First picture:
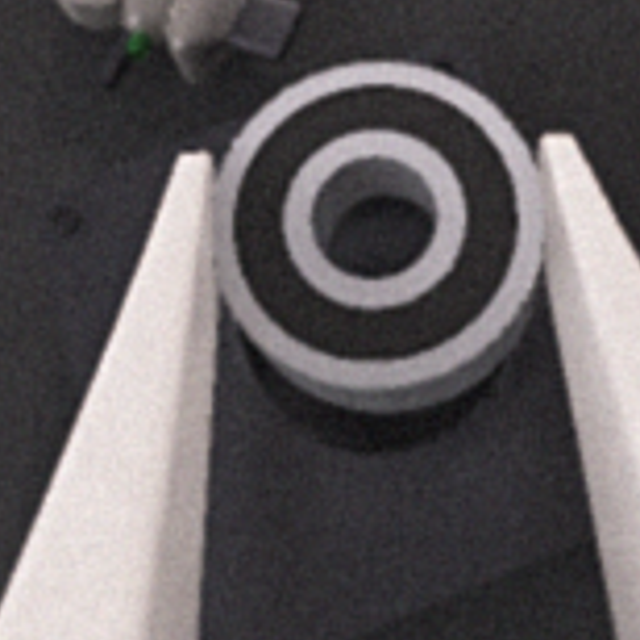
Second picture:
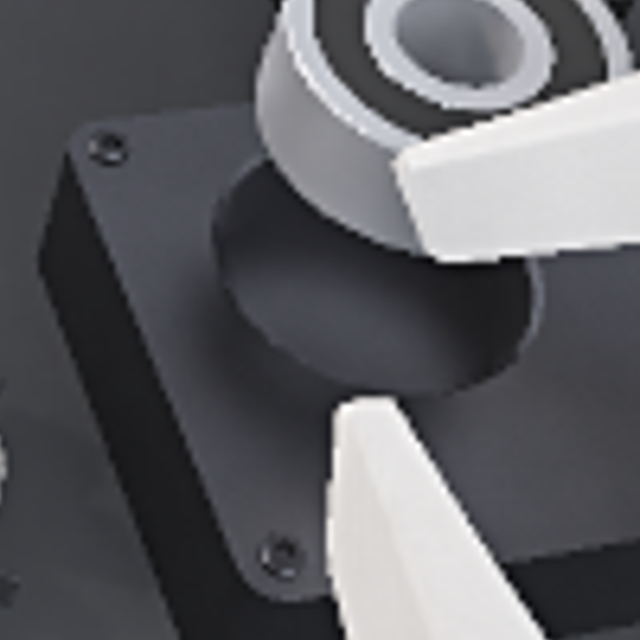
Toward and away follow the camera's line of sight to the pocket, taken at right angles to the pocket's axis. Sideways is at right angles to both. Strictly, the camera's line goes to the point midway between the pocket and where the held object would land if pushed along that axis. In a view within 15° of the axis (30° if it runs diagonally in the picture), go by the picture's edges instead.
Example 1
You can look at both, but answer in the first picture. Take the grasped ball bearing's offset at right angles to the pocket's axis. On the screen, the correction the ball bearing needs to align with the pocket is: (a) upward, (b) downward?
(b) downward

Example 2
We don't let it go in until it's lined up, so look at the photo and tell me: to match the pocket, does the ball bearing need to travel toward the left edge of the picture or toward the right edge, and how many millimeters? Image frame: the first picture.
Toward the left edge, 3 mm

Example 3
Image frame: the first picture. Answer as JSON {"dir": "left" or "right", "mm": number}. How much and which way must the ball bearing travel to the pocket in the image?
{"dir": "left", "mm": 3}

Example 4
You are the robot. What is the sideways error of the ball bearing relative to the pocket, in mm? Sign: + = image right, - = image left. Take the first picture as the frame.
+3 mm
